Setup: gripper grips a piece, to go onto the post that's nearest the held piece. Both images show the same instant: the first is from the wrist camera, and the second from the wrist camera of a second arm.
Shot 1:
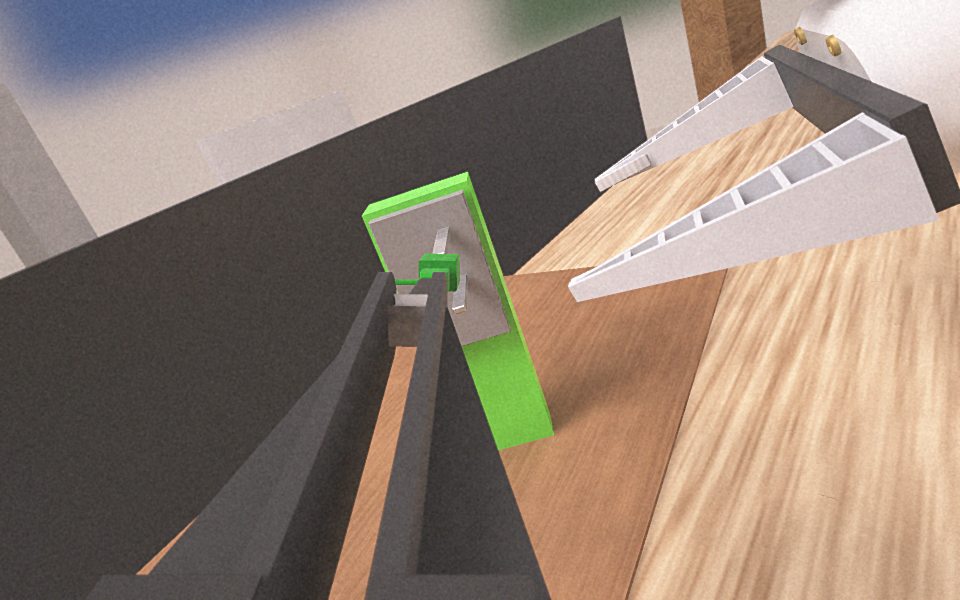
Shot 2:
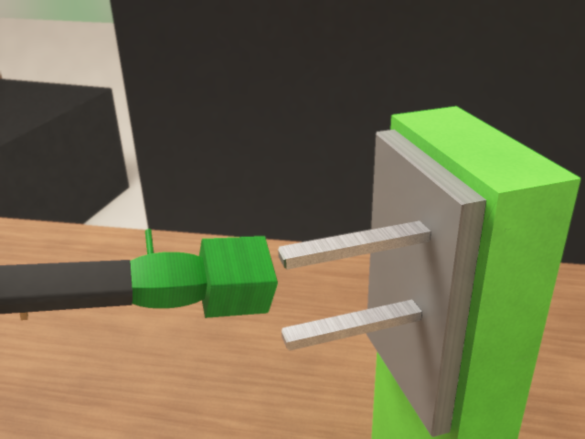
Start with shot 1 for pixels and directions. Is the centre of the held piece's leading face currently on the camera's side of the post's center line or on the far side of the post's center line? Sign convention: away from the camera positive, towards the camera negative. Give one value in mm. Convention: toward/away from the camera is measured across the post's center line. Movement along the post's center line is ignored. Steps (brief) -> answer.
Shot 1: leading end at x=442, y=268, post at x=439, y=257
Shot 2: leading end at x=267, y=274, post at x=280, y=258
Let g be the gap along the axis, d the offset away from shot 1's camera, and s the offset to the right in shot 1
s ≈ 1.8 mm
In shot 1 it looks 3.6 mm out along the axis: 0.33 g + 0.94 d - 0.01 s = 3.6
In shot 2 it looks 3.5 mm out along the axis: 0.98 g + 0.19 d - 0.1 s = 3.5
Solving: g = 3.2 mm, d = 2.7 mm
So: 2.7
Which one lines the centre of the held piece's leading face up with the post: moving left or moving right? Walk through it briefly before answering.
Leading end at x=442, y=268, post at x=439, y=257
Gap along the axis ≈ 3.3 mm
Pushed straight on, it lands at x=442, y=265
Its miss has a component of 4.9 px right
Scale that way ≈ 2.72 px/mm
Offset = 4.9 / 2.72 = 1.8 mm
So: Left
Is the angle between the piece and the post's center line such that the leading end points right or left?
Right
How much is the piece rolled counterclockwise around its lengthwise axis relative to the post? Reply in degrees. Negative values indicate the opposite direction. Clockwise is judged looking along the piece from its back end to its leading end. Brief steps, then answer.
Across its leading end, its midline runs from x=424, y=268 to x=460, y=268
Matched to the post, that would run from x=425, y=273 to x=459, y=262
So it's rolled about 18° clockwise
So: -18
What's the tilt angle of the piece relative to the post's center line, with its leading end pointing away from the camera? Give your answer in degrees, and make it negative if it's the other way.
8
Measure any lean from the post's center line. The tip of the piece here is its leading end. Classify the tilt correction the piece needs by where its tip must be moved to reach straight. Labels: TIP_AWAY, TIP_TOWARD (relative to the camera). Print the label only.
TIP_TOWARD
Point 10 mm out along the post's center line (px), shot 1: x=437, y=266
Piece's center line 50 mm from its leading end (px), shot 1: x=421, y=303
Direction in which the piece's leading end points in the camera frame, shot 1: [0.05, -0.25, 0.97]
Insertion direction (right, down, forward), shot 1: [0.00, -0.39, 0.92]
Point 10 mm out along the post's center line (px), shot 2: x=234, y=267
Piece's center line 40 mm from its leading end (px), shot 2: x=65, y=285
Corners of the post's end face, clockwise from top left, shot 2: x=278, y=249, x=283, y=259, x=283, y=267, x=278, y=256
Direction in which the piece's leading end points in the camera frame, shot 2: [0.95, -0.02, 0.32]
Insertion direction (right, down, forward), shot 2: [0.95, -0.17, 0.25]
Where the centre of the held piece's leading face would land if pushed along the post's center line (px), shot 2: x=281, y=271
